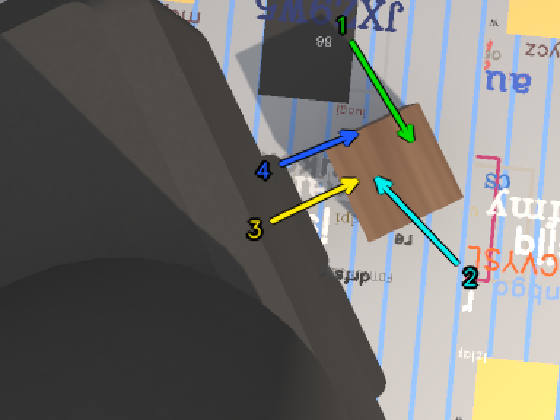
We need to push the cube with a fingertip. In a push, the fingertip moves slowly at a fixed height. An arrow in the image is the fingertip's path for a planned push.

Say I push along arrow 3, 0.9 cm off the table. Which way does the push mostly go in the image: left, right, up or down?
right

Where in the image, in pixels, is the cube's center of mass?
(388, 168)

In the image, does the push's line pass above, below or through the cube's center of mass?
Through it

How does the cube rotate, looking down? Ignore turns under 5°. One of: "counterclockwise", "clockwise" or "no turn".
no turn
